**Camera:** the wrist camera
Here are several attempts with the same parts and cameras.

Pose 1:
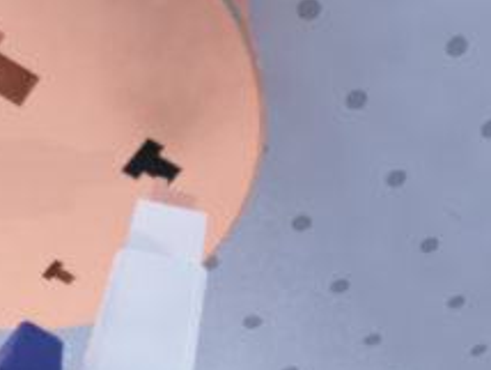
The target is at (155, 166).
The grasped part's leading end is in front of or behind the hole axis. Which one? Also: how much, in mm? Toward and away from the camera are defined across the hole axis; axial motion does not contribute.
0.7 mm in front
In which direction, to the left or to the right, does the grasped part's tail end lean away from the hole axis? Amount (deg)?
6° left
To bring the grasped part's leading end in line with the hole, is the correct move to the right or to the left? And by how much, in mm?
3.0 mm left
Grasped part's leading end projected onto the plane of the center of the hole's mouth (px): (173, 163)

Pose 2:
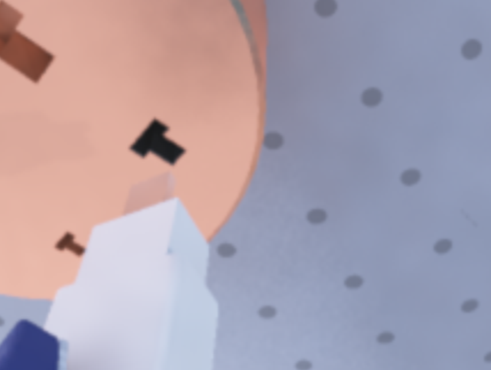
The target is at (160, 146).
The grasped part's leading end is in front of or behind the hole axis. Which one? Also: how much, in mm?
2.8 mm in front
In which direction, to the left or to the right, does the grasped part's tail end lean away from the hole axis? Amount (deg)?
0°
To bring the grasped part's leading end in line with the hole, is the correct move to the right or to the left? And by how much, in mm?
1.9 mm left
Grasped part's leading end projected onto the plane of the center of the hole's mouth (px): (174, 134)

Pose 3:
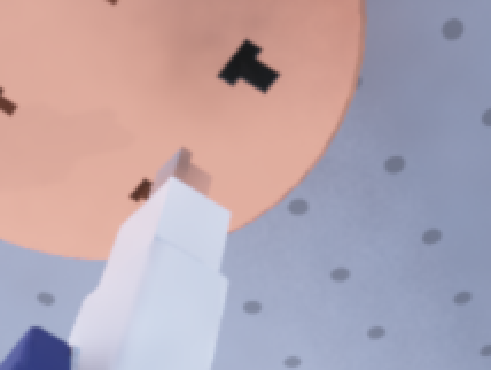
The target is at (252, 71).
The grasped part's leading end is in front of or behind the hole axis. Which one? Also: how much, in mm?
10.2 mm behind
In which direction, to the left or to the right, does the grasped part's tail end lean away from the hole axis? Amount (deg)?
4° left
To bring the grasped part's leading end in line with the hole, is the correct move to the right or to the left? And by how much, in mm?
7.7 mm right
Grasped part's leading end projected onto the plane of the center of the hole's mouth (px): (196, 122)

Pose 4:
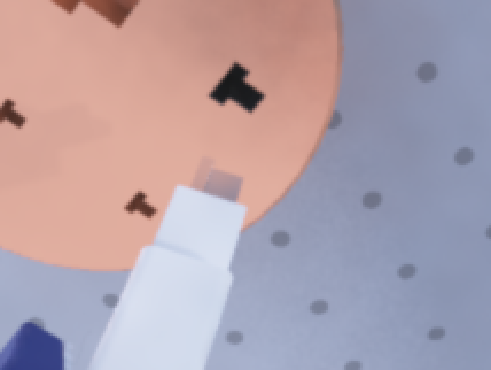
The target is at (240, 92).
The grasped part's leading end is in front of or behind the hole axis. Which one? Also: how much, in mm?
3.6 mm behind
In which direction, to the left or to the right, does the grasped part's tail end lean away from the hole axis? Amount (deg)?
8° left
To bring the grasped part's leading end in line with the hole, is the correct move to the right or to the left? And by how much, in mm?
1.5 mm right
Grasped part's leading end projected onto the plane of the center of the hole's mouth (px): (229, 110)
